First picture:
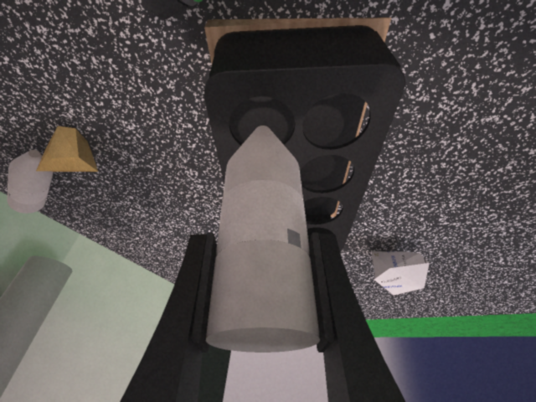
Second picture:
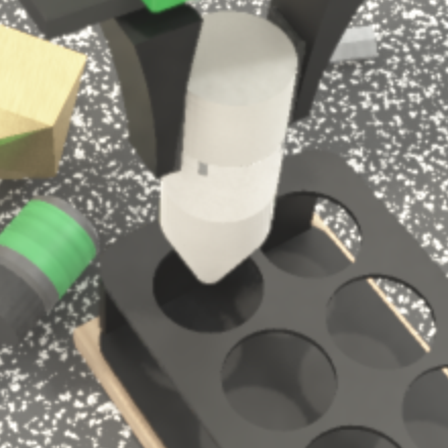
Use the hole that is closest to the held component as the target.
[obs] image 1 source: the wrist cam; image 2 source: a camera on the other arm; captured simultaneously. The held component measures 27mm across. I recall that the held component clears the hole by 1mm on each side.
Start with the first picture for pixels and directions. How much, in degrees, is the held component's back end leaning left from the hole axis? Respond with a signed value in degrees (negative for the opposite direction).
0.0
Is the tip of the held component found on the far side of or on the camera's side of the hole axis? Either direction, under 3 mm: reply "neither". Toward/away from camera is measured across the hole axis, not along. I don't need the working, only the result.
neither
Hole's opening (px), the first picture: [262, 126]
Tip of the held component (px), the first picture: [262, 132]
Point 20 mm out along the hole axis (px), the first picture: [262, 157]
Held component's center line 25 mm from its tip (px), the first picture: [262, 174]
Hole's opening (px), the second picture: [208, 285]
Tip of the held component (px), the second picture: [209, 271]
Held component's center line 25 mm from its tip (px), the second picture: [215, 214]
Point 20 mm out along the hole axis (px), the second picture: [213, 240]
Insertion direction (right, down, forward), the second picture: [-0.12, 0.62, 0.78]
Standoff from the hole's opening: 5 mm
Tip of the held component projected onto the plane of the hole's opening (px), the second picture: [207, 282]
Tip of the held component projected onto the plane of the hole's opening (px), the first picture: [262, 125]
